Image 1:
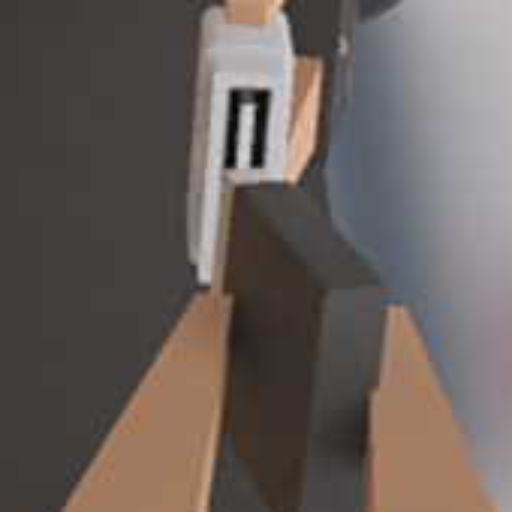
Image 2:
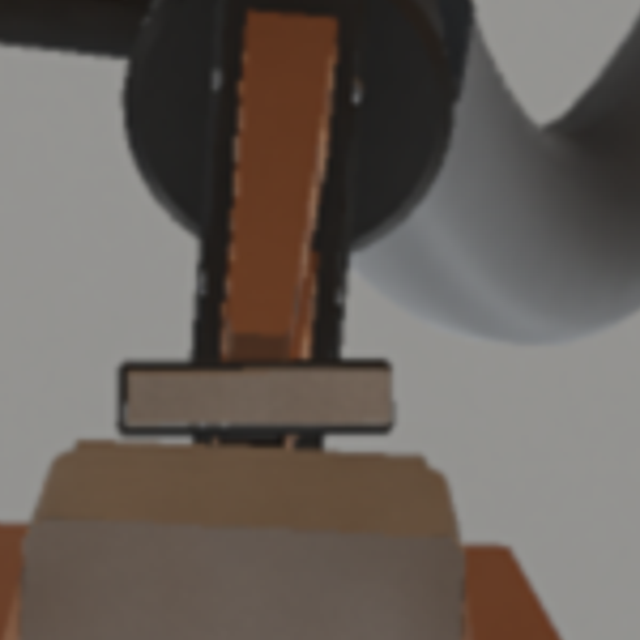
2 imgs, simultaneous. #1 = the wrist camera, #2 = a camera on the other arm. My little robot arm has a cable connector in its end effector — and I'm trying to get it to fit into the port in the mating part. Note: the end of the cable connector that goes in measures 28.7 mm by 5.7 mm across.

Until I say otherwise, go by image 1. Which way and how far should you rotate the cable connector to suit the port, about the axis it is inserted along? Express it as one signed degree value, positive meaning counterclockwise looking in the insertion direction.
+2.6°
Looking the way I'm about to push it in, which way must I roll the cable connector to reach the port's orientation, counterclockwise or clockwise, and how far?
Counterclockwise, 2.6°.
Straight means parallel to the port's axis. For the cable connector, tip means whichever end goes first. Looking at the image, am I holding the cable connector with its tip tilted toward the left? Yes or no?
Yes
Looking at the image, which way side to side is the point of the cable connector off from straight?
Left
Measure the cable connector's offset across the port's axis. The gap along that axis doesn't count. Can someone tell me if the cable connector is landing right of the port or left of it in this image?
It's landing left of it.
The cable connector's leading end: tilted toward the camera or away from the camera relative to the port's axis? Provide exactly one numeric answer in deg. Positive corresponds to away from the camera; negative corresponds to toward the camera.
1.4
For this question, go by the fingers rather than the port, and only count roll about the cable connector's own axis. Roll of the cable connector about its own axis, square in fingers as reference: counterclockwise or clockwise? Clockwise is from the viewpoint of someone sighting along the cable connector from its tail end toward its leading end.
clockwise
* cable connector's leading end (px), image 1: [231, 273]
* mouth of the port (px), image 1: [242, 180]
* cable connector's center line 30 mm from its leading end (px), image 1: [324, 393]
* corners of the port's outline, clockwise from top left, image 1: [229, 87], [270, 89], [254, 269], [214, 268]
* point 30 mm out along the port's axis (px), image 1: [251, 289]
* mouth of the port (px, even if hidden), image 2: [248, 502]
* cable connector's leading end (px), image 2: [260, 397]
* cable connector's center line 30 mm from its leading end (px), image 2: [243, 399]
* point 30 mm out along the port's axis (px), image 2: [253, 403]
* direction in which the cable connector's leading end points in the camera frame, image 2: [0.11, -0.28, -0.95]
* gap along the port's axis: 25.1 mm
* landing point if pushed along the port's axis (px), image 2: [257, 479]
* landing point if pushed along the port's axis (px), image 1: [226, 183]
